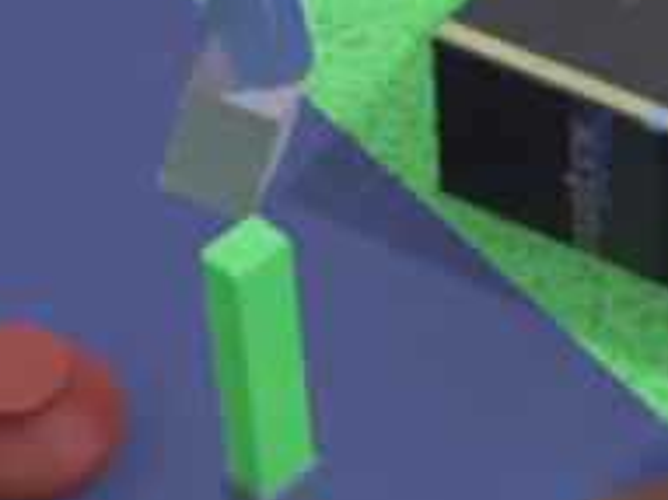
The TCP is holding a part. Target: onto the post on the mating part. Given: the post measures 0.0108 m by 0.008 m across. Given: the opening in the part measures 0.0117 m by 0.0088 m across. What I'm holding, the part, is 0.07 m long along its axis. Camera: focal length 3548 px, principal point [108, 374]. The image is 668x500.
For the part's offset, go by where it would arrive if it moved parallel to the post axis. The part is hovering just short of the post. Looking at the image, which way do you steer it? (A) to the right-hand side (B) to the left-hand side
A
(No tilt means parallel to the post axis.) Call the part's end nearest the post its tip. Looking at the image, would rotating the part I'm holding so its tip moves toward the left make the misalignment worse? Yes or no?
Yes
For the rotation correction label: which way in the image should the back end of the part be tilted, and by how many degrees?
Left, 17°
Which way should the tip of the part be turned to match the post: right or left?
Right
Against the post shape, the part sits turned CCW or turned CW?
CCW
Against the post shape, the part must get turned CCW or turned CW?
CW
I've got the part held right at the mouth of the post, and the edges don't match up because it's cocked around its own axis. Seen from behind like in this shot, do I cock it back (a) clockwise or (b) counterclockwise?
a
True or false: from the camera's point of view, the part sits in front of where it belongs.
False
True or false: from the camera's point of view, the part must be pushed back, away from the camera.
False
